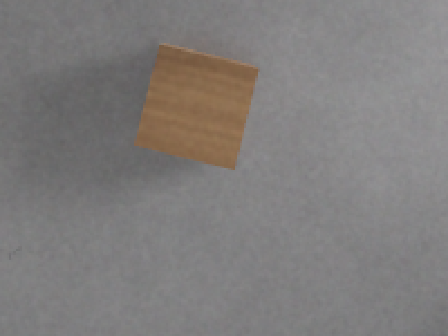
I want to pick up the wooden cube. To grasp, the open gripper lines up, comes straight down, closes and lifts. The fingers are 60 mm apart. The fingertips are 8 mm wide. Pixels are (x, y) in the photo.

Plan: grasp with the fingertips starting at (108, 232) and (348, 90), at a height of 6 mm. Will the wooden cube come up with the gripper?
No.
